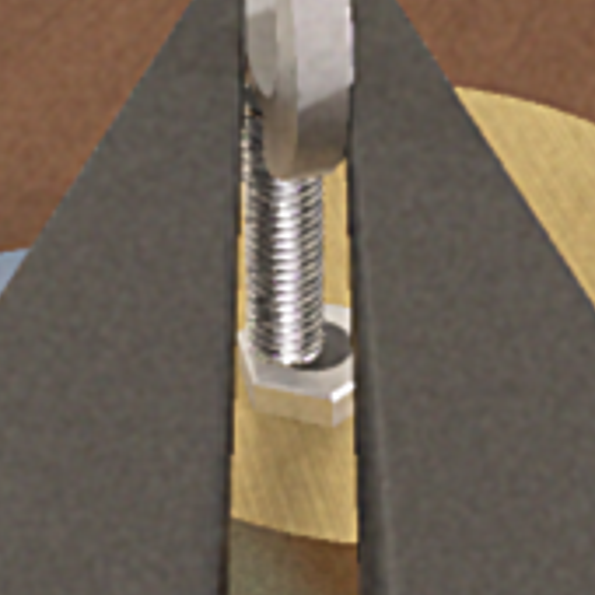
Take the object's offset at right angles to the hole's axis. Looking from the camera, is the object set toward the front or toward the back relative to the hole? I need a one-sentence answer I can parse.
It is set toward the front.
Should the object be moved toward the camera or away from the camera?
away from the camera
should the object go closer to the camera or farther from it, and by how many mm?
farther from the camera, 2 mm
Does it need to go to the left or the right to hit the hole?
right
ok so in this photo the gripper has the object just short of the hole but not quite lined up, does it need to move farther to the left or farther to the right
farther to the right
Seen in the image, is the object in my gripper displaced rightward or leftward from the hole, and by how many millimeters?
Leftward, 3 mm
